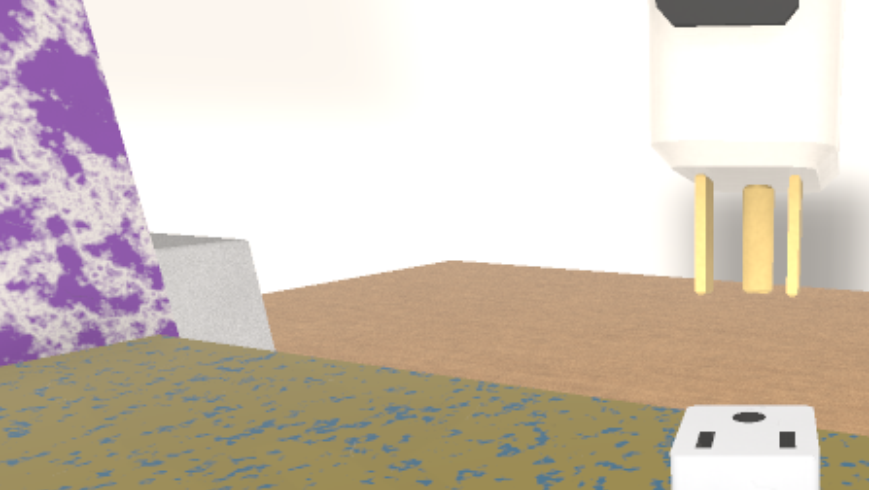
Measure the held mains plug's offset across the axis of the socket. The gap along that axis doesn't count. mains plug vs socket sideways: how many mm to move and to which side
1 mm, left
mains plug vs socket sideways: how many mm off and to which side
1 mm, right
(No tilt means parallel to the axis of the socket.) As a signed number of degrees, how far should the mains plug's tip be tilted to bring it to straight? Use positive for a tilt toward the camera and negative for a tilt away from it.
-7.6°
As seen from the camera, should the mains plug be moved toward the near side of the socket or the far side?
far
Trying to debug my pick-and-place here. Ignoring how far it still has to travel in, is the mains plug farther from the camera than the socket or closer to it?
Closer
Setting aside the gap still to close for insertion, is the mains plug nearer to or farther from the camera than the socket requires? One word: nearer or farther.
nearer
